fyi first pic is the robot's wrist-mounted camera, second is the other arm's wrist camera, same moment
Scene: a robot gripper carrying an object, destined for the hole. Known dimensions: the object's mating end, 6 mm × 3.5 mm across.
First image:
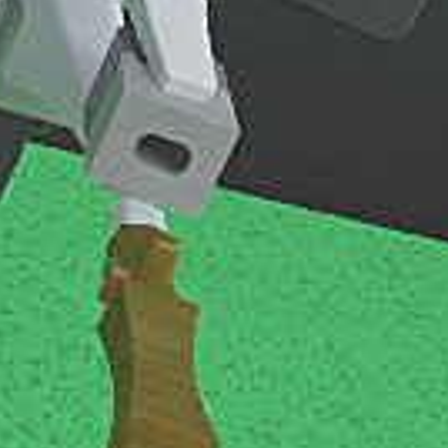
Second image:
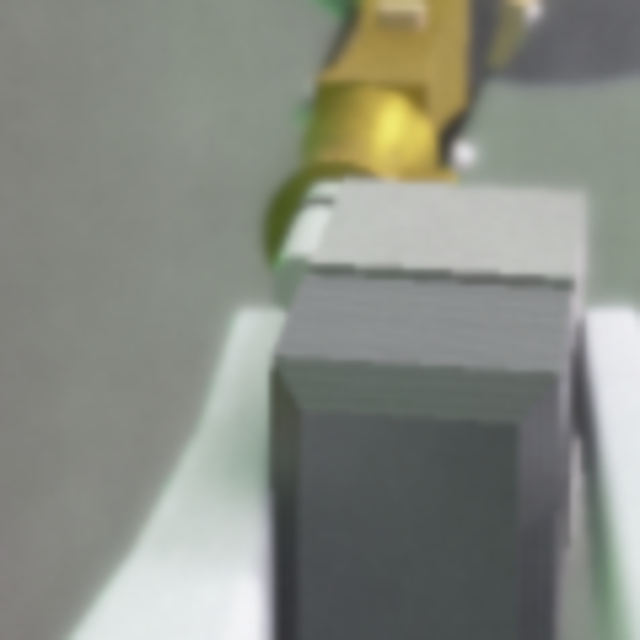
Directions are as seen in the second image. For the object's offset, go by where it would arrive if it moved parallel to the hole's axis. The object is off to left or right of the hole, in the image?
Left
